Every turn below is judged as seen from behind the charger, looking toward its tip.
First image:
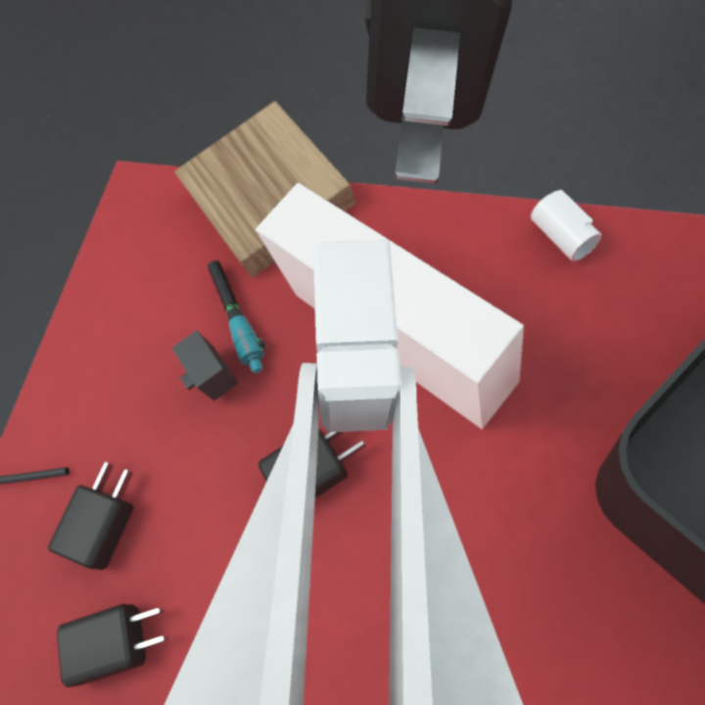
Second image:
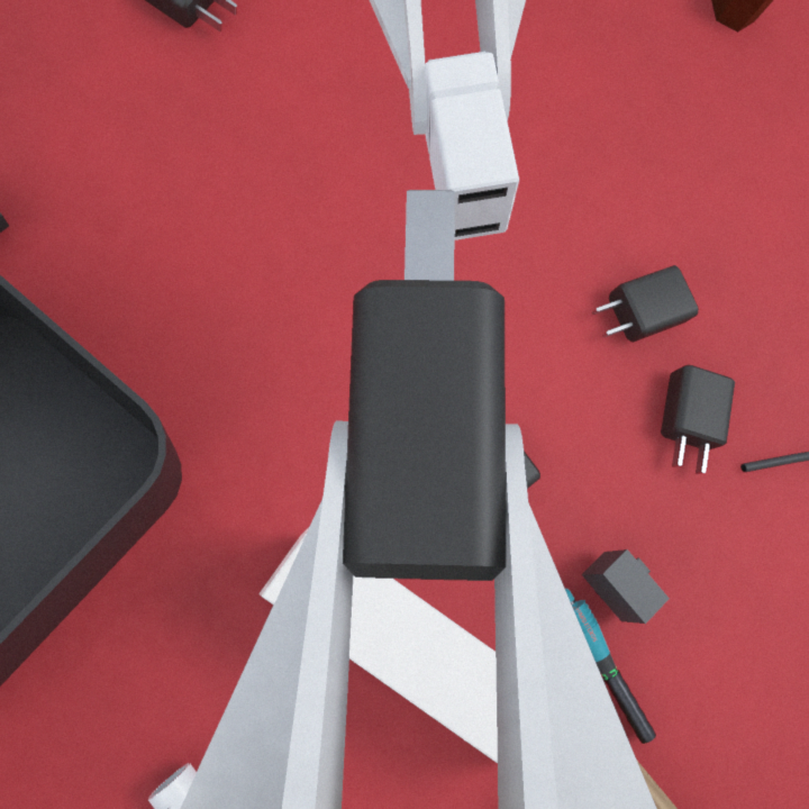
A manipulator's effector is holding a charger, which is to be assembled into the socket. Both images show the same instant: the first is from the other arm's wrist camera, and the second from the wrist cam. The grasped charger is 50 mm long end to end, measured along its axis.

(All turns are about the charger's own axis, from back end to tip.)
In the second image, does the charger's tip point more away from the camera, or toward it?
away
